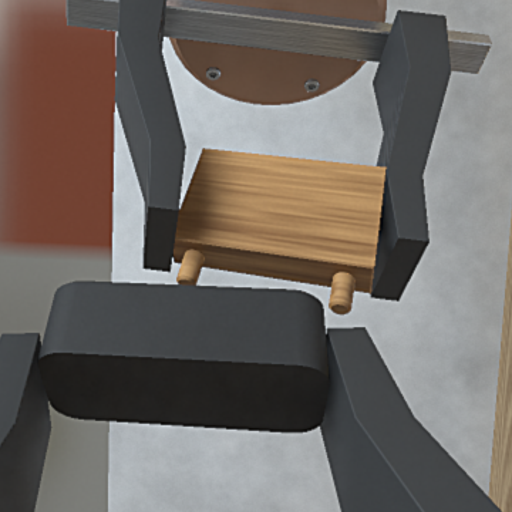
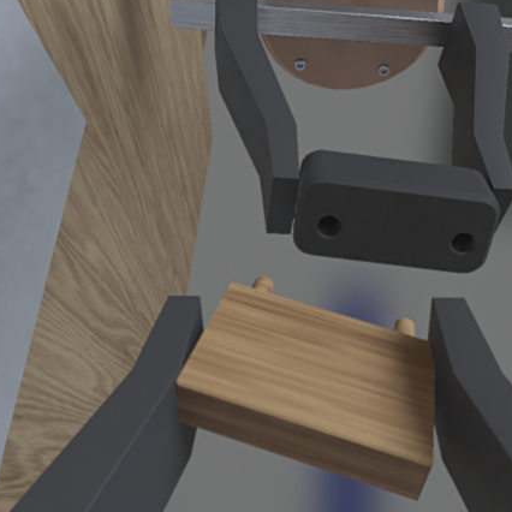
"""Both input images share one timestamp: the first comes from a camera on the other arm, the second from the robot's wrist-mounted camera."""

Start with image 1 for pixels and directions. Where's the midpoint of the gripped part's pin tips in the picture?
(260, 296)

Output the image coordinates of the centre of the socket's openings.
(185, 323)

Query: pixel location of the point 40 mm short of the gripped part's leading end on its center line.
(291, 170)

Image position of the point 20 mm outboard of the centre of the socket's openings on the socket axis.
(192, 243)

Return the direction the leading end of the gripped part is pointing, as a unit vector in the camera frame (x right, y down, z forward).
[-0.29, 0.68, -0.67]

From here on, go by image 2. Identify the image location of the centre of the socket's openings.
(396, 235)

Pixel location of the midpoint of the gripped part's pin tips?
(333, 303)

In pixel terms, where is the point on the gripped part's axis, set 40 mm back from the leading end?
(296, 441)

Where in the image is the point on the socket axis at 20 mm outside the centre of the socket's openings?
(407, 284)

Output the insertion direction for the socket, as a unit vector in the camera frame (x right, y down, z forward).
[0.03, -0.43, 0.90]

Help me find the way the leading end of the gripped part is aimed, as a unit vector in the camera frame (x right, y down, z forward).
[0.22, -0.39, 0.89]

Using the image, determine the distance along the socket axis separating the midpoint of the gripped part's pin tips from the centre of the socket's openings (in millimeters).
15.3 mm

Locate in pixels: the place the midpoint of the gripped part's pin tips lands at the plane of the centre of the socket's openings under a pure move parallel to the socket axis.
(331, 265)

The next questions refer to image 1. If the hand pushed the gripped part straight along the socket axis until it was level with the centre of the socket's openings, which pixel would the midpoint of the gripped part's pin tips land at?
(259, 358)

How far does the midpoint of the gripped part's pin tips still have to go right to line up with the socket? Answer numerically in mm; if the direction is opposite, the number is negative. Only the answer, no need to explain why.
-14.8

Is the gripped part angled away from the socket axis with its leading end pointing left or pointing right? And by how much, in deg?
left, 11°

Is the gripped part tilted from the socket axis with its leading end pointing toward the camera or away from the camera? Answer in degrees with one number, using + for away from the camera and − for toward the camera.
1

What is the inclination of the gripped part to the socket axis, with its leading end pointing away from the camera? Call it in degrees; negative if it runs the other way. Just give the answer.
1

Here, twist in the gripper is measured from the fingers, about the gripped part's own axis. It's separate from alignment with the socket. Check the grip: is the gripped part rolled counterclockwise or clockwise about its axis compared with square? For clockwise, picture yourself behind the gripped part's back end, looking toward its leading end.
clockwise

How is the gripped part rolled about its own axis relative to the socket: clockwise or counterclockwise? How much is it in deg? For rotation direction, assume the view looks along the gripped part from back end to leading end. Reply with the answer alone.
clockwise, 3°

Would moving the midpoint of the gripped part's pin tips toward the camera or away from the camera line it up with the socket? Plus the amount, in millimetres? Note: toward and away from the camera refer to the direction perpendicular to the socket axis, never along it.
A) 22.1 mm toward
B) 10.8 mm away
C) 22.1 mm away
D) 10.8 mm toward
D
